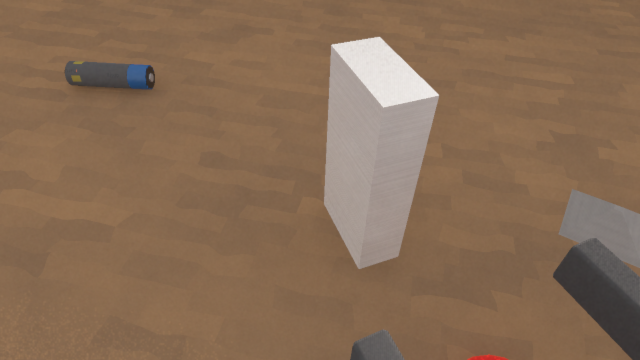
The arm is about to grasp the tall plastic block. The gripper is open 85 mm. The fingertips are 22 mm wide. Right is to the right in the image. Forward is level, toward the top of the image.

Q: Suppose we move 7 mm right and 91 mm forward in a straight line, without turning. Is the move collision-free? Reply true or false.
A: false
